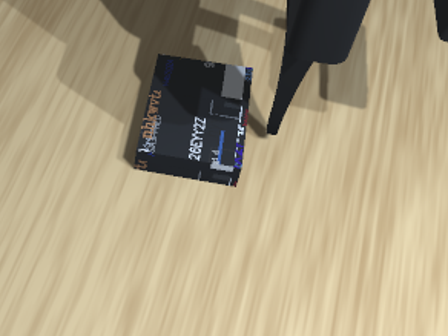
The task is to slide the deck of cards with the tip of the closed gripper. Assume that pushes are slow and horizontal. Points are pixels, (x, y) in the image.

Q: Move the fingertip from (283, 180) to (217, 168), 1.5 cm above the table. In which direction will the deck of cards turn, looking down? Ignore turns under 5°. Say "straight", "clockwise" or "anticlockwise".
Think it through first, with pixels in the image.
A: In the image, it goes mostly left.
The center of mass is at (195, 117). Projected to the push's height, it's at (196, 112).
The push's line passes below the center of mass.
Pushing left, below the center of mass, turns it clockwise.
Answer: clockwise
